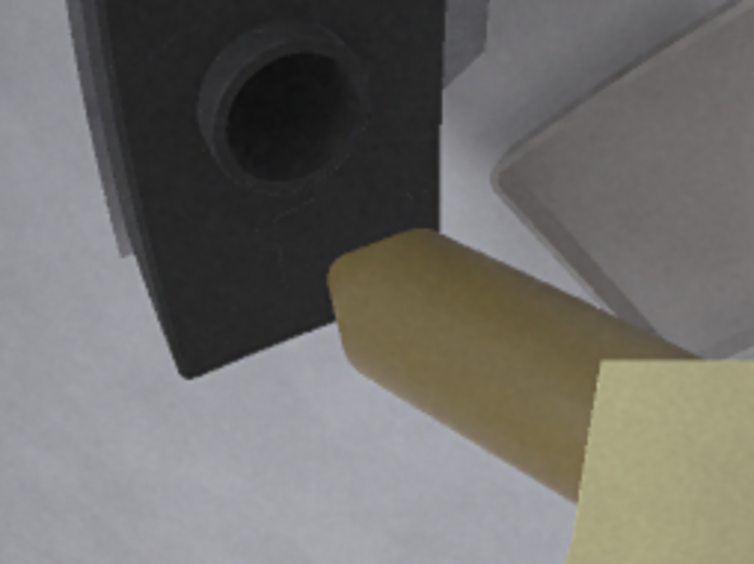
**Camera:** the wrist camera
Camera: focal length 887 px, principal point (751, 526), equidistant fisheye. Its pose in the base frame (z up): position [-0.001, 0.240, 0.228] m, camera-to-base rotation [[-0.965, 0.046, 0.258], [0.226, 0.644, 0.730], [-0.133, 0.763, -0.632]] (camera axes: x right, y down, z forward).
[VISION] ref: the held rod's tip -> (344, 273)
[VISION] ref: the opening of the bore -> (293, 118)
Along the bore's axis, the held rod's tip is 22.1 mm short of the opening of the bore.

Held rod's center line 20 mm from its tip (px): (456, 333)
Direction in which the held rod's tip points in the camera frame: [-0.85, -0.47, 0.25]
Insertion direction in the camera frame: [-0.64, -0.69, 0.35]
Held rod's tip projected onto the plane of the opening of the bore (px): (289, 192)
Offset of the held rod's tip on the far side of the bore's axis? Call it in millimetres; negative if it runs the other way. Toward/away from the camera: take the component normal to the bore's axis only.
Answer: +9.4
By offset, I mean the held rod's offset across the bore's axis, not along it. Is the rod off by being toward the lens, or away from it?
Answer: Away from the lens, 9.4 mm.
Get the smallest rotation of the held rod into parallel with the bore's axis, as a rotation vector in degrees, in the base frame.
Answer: [5, 17, -4]
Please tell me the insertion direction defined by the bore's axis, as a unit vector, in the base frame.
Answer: [0.67, -0.33, -0.66]
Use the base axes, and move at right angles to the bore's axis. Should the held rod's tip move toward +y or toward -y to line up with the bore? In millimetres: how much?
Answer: 9.6 mm -y
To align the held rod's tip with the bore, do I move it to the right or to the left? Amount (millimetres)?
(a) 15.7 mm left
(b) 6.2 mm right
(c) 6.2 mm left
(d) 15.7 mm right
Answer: b
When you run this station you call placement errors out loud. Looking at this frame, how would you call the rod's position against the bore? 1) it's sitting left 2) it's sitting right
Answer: 1
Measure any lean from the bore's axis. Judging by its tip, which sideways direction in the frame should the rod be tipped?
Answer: Right
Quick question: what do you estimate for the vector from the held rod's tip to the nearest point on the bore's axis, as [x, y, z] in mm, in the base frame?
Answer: [-5.8, -9.6, -1.2]
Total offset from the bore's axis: 11.3 mm
